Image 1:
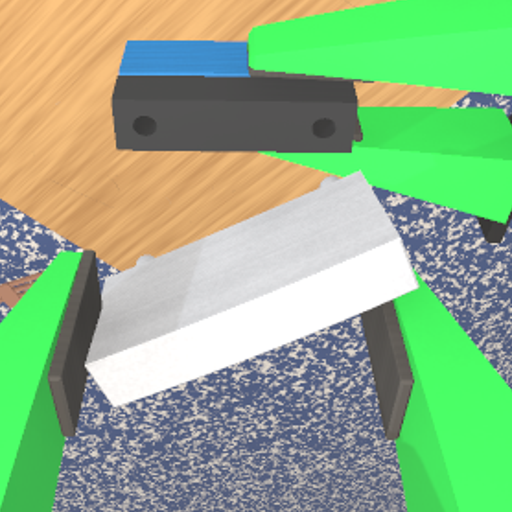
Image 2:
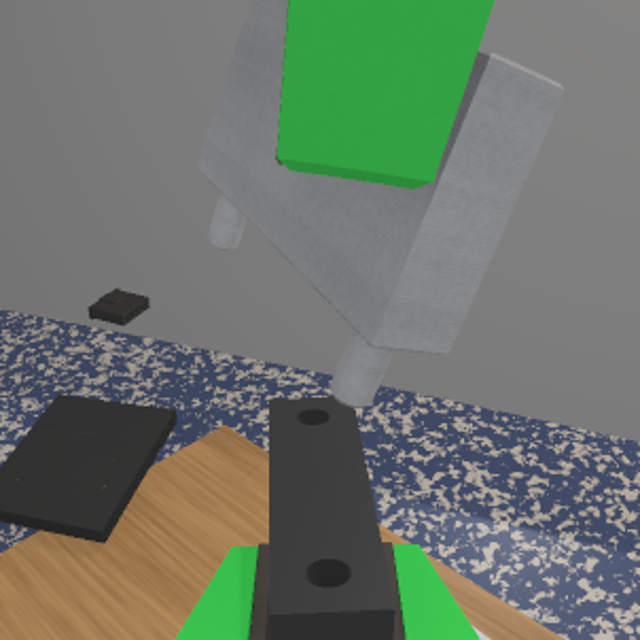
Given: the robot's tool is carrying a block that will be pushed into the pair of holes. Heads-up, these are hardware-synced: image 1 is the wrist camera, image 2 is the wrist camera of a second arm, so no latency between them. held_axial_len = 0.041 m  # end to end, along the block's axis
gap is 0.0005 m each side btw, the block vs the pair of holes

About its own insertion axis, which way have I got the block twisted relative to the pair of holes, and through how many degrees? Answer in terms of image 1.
Counterclockwise, through 24.4 degrees.
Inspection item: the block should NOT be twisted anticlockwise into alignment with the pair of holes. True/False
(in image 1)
True
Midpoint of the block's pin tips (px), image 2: (274, 310)
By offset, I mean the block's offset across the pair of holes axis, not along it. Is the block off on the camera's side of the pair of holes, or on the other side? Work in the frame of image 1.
the other side
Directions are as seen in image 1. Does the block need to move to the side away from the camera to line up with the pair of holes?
No
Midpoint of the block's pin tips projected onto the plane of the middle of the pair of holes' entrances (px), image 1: (237, 145)
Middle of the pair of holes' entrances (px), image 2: (319, 483)
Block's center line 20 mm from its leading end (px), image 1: (242, 270)
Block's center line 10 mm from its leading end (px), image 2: (298, 243)
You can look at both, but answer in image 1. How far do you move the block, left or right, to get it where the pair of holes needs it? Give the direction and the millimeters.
1 mm left
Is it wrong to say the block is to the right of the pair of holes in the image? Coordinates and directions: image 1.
No
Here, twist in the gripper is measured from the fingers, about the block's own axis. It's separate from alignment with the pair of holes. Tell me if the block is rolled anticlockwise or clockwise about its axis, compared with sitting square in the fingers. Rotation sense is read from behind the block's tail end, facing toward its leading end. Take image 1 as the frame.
Anticlockwise
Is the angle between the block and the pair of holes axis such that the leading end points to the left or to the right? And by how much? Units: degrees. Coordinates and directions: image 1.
2.6 degrees left
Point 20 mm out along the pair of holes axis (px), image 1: (234, 181)
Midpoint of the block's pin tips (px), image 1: (237, 226)
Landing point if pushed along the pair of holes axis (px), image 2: (282, 487)
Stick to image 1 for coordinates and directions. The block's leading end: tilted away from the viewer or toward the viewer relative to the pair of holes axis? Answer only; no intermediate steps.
Away
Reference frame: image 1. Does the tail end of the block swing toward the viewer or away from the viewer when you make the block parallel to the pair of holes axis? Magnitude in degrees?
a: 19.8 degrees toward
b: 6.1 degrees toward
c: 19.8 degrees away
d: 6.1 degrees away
c
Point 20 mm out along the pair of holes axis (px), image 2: (317, 362)
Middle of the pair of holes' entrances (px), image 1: (234, 127)
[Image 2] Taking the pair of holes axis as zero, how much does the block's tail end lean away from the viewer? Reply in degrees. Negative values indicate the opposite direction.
-2.3
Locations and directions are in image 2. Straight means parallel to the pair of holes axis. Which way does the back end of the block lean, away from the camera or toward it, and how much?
Toward the camera, 2.3 degrees.
